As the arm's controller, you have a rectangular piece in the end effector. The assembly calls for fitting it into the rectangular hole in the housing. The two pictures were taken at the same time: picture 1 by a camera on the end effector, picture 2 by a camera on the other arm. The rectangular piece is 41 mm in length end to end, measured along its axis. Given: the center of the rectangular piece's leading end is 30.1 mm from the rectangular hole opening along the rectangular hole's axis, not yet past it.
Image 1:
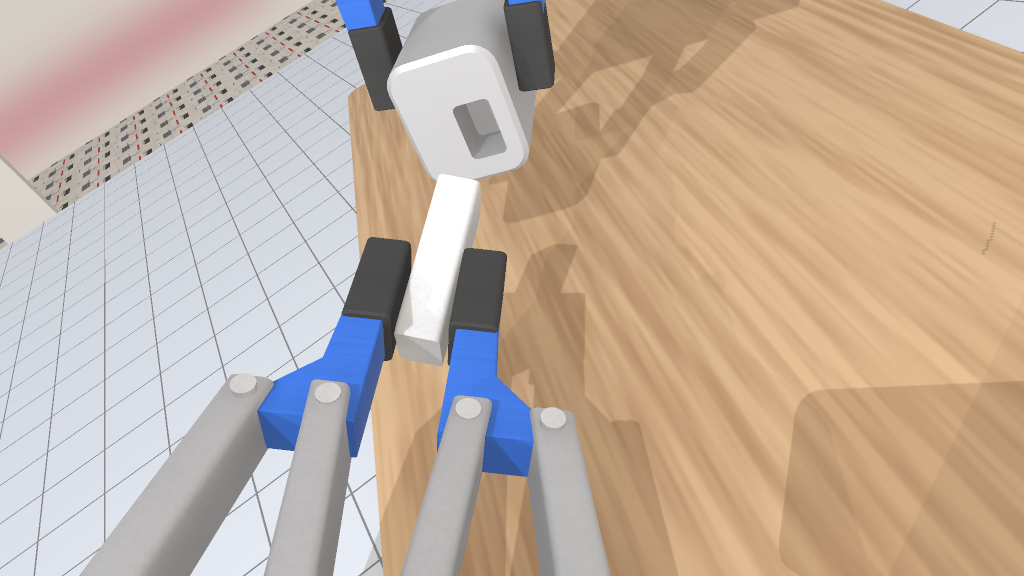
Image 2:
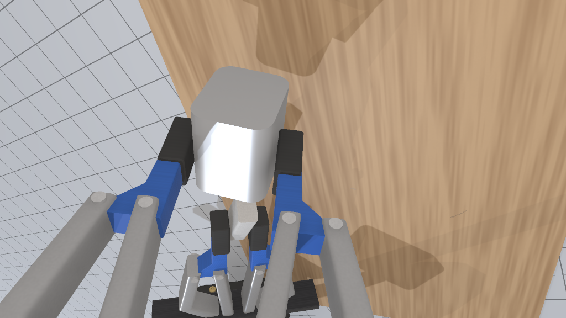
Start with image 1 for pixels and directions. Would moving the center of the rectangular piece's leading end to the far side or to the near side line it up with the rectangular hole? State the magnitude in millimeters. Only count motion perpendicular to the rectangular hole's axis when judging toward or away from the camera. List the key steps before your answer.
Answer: Image 1: tip at [460, 195], rectangular hole at [480, 130]
Image 2: tip at [247, 206], rectangular hole at [252, 166]
Let g be the gap along the axis, d the offset away from image 1's camera, and s the offset to the right in image 1
s ≈ -1.1 mm
In image 1 it looks 16.4 mm out along the axis: 0.5 g + 0.87 d = 16.4
In image 2 it looks 20.8 mm out along the axis: 0.72 g - 0.65 d - 0.23 s = 20.8
Solving: g = 30.0 mm, d = 1.6 mm
Answer: Near side, 1.6 mm
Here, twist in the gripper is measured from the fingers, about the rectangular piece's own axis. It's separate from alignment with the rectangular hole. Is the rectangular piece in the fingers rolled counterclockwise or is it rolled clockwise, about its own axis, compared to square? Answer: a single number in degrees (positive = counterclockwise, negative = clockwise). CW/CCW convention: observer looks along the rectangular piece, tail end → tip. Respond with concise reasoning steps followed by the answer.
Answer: Across its tip, its midline runs from [439, 192] to [480, 199]
Square in the fingers, that would run from [439, 192] to [480, 199]
So it's rolled about 0°
Answer: 0
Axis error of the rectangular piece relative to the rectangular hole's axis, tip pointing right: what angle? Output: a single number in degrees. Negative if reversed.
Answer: 1
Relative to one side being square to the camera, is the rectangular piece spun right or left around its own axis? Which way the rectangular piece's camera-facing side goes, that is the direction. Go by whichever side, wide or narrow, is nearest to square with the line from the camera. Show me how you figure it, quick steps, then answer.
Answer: Across its tip, its midline runs from [439, 192] to [480, 199]
Square to the camera, that would run from [439, 190] to [480, 201]
So it's rolled about 9° left
Answer: Left
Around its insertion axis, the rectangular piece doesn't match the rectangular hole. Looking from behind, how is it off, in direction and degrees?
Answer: Clockwise by 25°
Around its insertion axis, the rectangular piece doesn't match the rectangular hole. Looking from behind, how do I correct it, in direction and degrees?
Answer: Counter-clockwise by 25°
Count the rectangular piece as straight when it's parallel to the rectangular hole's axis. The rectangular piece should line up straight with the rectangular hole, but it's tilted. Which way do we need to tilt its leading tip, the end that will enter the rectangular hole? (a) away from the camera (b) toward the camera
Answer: a
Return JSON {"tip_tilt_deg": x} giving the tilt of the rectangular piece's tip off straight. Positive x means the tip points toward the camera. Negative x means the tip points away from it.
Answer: {"tip_tilt_deg": 24}
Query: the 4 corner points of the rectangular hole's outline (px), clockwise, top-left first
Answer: [450, 107], [487, 97], [508, 151], [473, 160]
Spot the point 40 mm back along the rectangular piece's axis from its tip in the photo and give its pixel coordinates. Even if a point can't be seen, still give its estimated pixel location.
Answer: [419, 347]
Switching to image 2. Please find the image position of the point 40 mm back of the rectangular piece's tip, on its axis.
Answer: [235, 226]
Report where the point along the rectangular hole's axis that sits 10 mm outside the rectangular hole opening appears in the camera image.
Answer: [251, 181]
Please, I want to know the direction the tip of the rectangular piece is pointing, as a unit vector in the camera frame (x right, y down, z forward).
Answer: [0.25, -0.40, -0.88]
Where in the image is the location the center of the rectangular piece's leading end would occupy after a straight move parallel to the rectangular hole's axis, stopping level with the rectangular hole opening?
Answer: [249, 164]
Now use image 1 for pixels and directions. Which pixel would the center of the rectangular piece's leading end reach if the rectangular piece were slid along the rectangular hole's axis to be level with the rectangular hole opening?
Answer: [475, 134]
